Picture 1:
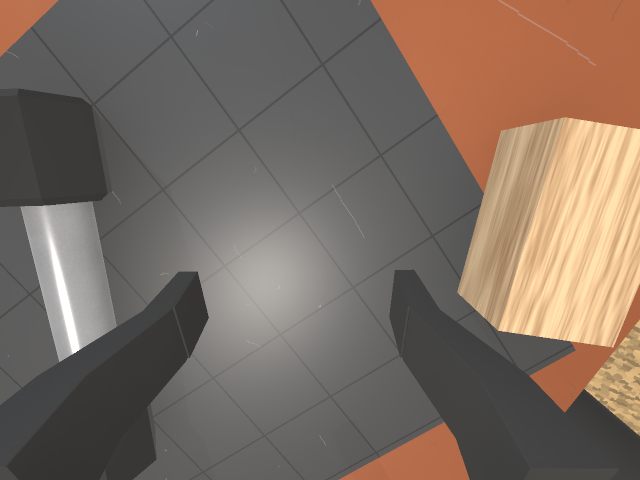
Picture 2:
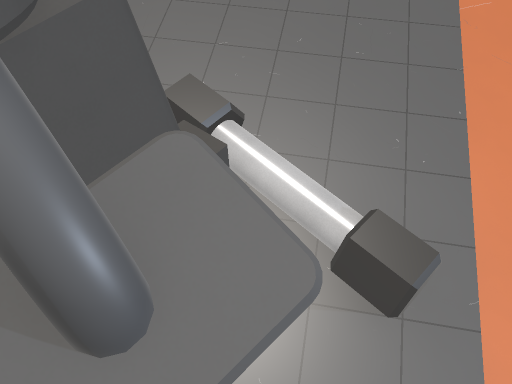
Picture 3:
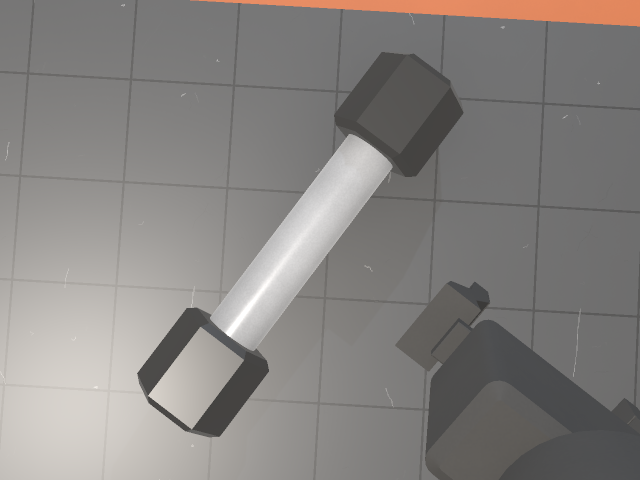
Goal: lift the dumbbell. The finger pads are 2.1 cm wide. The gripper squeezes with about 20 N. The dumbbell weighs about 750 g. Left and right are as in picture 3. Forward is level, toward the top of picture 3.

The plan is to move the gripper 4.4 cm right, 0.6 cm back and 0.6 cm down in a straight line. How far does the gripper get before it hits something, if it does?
All the way
